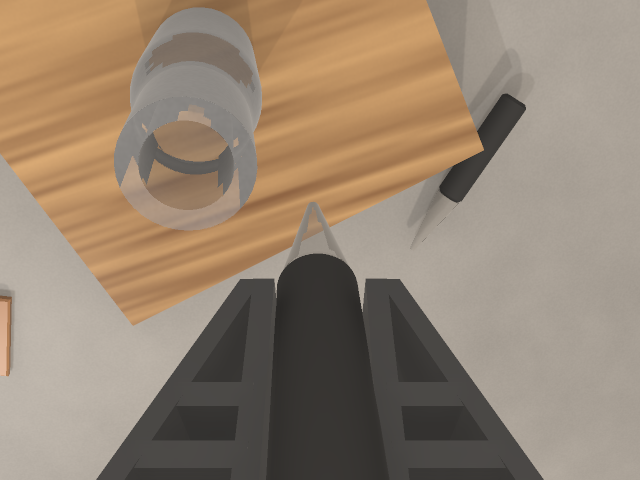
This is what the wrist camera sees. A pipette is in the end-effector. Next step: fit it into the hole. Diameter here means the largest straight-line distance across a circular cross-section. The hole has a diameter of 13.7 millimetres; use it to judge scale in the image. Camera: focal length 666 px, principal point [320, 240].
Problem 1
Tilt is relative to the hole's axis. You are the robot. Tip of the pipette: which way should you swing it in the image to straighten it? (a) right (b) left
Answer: b
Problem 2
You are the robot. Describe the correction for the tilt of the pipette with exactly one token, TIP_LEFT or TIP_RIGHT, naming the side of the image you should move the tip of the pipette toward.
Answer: TIP_LEFT
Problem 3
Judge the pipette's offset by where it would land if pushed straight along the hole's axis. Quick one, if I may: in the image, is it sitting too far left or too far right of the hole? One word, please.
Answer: right
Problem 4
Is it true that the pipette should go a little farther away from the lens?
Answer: No
